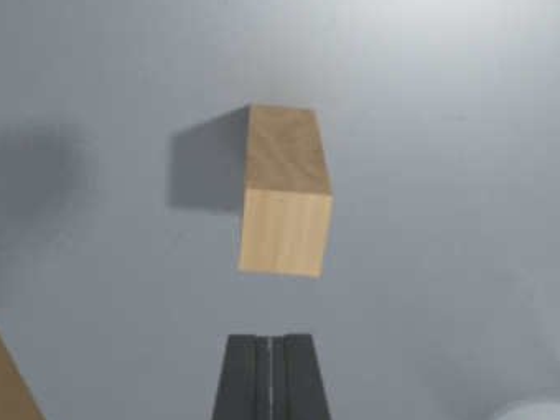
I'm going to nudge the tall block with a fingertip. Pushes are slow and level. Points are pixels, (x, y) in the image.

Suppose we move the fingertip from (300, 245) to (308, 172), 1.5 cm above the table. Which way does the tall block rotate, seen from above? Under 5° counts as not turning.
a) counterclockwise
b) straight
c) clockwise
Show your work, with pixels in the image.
In the image, it goes mostly up.
The center of mass is at (281, 180). Projected to the push's height, it's at (279, 152).
The push's line passes right of the center of mass.
Pushing up, right of the center of mass, turns it counterclockwise.
Answer: a
